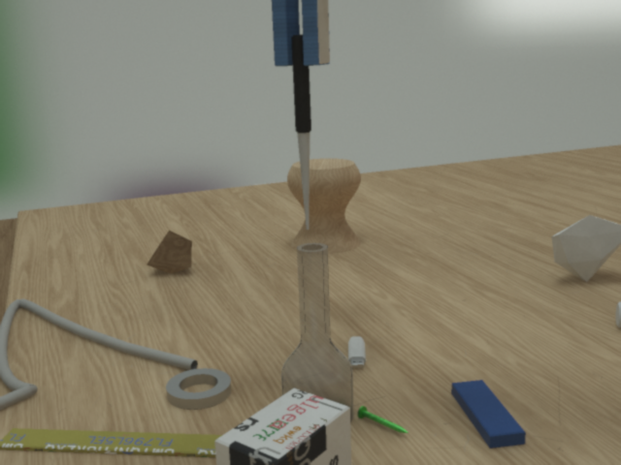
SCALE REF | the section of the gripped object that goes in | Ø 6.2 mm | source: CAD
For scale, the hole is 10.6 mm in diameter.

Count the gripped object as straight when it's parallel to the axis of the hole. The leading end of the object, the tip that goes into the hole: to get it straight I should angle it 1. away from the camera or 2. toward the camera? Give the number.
1
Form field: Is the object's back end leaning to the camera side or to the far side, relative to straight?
The back end leans 2° to the far side.
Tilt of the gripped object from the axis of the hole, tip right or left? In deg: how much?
0°
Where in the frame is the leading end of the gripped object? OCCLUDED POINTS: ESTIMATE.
(307, 229)
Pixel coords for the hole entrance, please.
(312, 247)
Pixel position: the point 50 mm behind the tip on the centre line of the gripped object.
(303, 127)
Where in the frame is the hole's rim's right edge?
(322, 246)
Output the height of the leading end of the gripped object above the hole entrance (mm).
10.2 mm
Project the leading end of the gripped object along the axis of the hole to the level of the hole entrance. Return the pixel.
(308, 248)
